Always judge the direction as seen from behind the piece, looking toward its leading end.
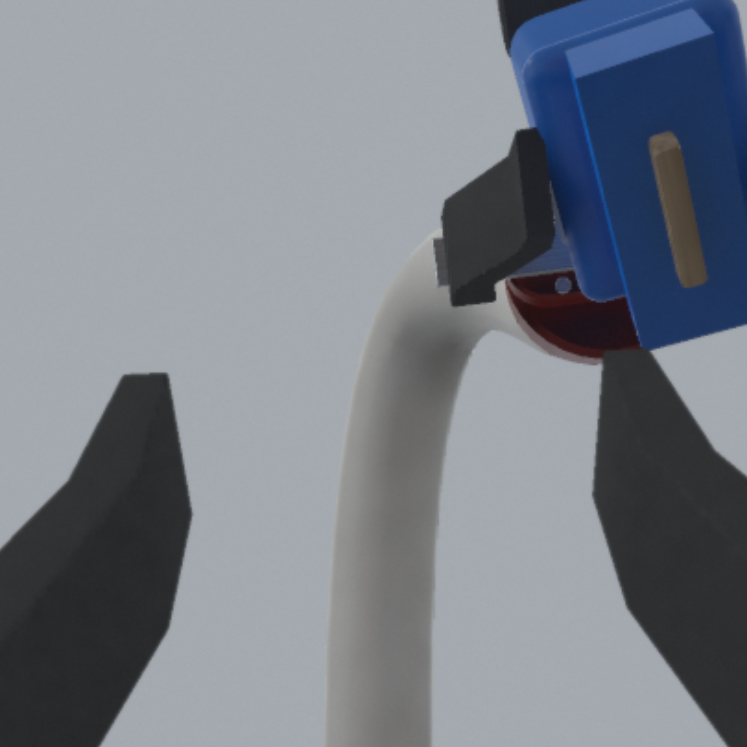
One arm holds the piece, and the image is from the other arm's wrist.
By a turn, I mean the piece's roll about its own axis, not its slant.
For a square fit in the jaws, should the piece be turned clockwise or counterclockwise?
counterclockwise
